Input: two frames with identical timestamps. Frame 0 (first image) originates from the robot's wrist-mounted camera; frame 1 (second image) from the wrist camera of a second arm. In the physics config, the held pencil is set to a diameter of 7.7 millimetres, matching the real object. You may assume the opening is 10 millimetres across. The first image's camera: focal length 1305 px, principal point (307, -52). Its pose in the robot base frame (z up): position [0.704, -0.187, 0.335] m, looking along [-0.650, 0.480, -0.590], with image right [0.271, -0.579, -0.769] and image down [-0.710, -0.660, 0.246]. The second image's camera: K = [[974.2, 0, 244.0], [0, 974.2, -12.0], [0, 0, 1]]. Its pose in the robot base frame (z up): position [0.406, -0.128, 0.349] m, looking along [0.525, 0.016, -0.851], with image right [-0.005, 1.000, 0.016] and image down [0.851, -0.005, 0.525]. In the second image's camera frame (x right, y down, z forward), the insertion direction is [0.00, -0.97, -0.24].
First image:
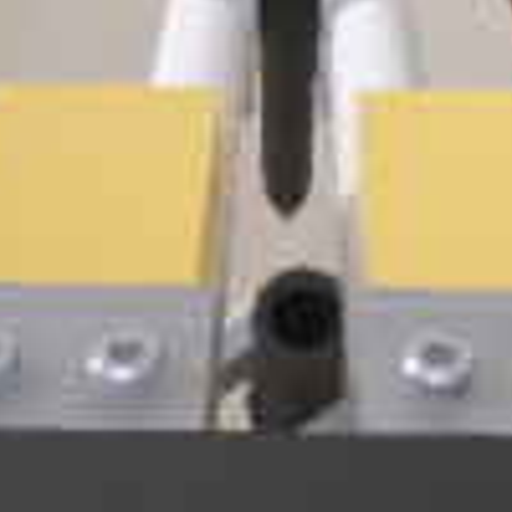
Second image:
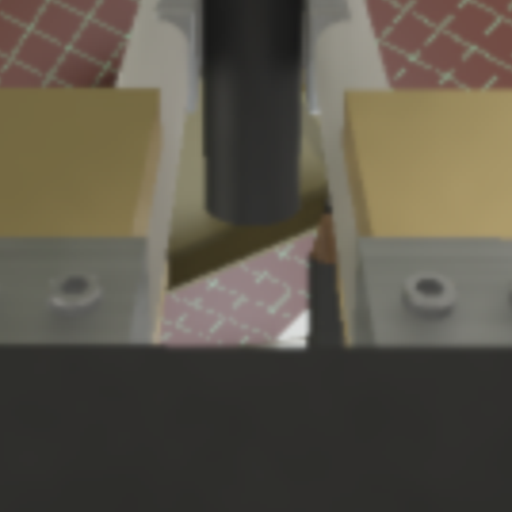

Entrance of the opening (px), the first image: (302, 315)
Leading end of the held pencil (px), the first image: (286, 221)
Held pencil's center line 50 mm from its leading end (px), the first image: (288, 62)
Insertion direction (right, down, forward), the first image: [-0.02, 0.60, 0.80]
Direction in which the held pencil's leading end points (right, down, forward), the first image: [-0.02, 0.60, 0.80]
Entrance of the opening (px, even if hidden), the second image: (252, 203)
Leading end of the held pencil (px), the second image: (330, 196)
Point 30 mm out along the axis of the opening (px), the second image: (251, 357)
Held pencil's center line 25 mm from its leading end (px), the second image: (327, 321)
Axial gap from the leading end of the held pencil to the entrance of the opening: 2.0 mm
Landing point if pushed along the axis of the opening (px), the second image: (330, 186)
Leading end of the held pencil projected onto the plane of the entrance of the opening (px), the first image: (286, 226)
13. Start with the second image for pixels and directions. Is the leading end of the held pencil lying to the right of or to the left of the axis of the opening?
Right
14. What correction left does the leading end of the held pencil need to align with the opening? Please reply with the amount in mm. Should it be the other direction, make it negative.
13.7
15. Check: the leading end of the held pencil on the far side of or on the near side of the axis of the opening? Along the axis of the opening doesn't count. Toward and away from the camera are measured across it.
Far side
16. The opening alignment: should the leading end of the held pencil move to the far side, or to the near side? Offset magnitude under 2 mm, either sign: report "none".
Near side
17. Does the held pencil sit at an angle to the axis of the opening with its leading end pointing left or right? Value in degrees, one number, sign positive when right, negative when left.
0.0
